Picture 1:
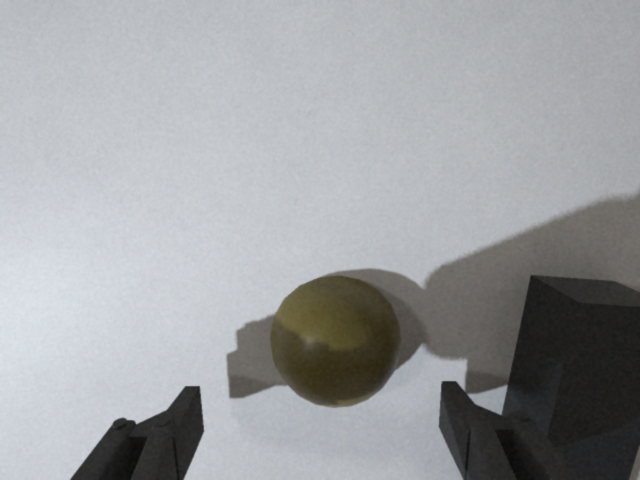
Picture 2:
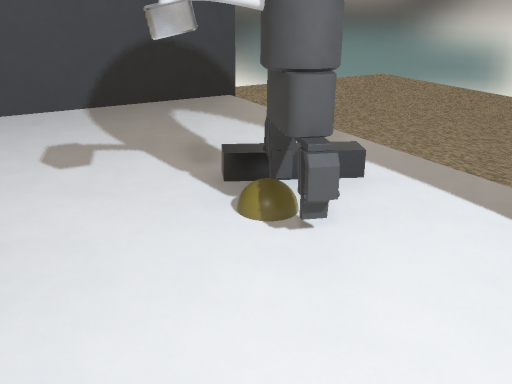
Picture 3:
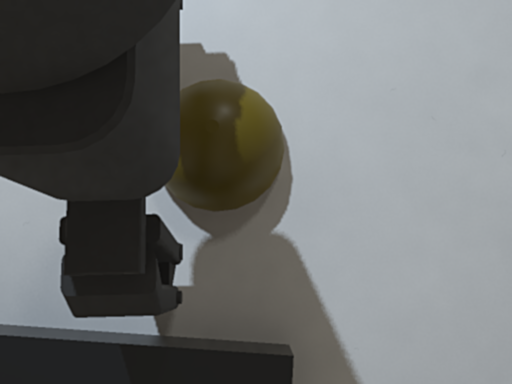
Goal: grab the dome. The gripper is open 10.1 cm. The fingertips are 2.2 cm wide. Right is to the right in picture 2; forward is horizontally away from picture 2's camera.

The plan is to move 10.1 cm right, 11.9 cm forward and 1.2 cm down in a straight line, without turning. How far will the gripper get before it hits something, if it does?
About 3.0 cm
